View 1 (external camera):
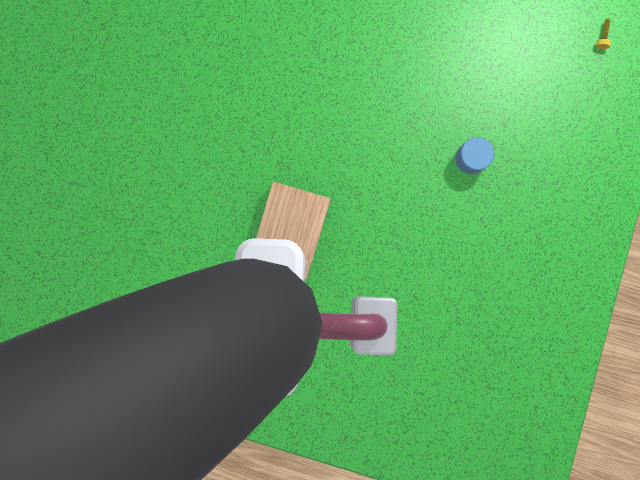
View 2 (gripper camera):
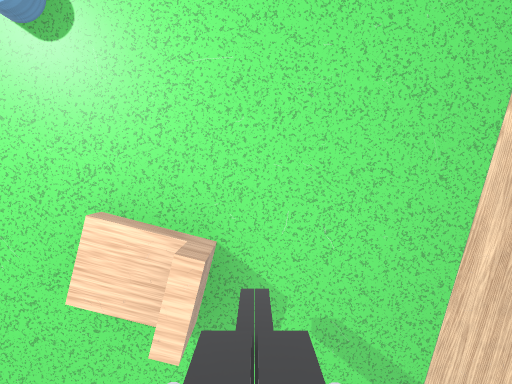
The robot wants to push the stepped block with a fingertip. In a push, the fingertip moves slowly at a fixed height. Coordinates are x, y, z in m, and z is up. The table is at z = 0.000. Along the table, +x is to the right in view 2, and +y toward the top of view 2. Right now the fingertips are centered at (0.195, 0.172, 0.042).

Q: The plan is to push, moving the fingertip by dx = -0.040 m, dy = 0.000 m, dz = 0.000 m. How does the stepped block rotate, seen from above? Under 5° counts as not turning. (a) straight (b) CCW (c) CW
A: a
